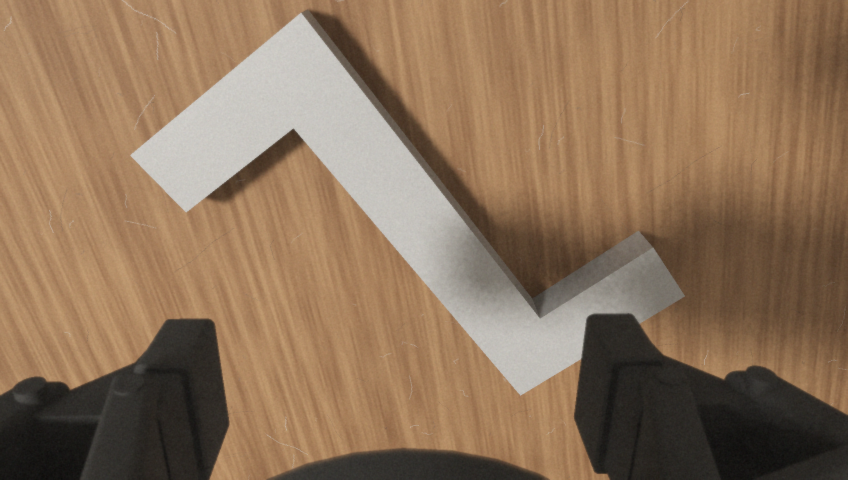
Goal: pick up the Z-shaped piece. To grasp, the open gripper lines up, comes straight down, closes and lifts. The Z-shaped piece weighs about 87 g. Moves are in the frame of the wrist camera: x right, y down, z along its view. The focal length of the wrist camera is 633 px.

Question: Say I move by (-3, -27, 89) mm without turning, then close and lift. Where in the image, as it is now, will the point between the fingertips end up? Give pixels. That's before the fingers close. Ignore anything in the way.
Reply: (402, 238)

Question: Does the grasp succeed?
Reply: No.

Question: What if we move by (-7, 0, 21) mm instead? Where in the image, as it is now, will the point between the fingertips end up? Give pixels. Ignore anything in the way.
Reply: (374, 352)

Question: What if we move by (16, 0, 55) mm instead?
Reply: (463, 331)
